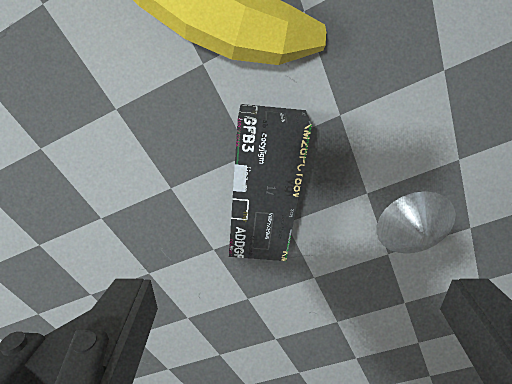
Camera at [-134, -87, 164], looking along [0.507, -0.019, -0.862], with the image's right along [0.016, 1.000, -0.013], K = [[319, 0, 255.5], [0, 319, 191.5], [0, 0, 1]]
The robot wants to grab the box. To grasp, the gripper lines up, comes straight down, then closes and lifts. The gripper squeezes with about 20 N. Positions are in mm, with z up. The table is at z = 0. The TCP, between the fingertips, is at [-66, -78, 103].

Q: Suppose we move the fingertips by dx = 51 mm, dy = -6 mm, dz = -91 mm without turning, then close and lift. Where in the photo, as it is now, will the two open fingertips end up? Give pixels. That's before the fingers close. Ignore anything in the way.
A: [202, 234] and [334, 234]

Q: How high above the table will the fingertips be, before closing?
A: 12 mm

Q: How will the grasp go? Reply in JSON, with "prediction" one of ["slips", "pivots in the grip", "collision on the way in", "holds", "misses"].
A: {"prediction": "holds"}
